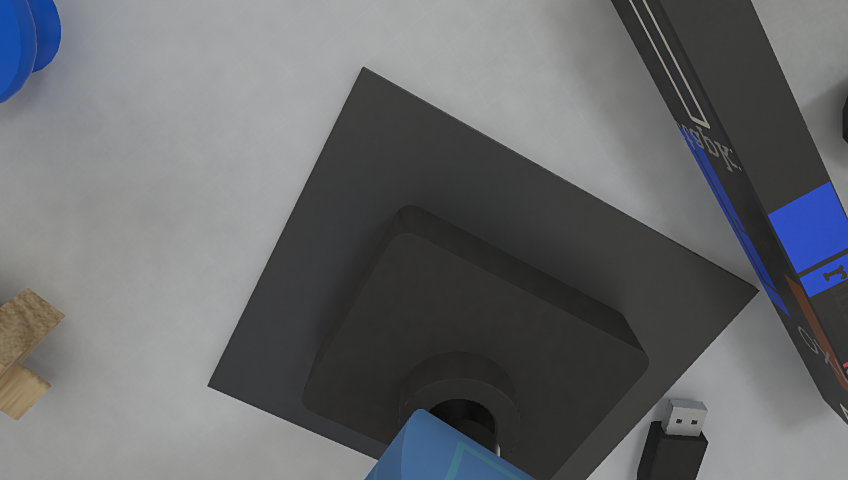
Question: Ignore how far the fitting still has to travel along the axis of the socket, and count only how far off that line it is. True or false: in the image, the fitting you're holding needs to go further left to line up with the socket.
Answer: True

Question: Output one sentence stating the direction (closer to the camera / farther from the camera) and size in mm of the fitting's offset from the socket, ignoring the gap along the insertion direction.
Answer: The fitting is 1.3 mm farther from the camera.

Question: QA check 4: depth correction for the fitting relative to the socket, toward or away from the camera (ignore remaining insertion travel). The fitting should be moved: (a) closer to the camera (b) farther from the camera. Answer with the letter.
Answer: a

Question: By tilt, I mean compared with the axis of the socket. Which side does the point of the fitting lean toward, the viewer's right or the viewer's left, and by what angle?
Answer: The viewer's right, 13.9°

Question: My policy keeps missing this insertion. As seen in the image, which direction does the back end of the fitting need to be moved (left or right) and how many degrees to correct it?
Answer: Right, 13.9 degrees
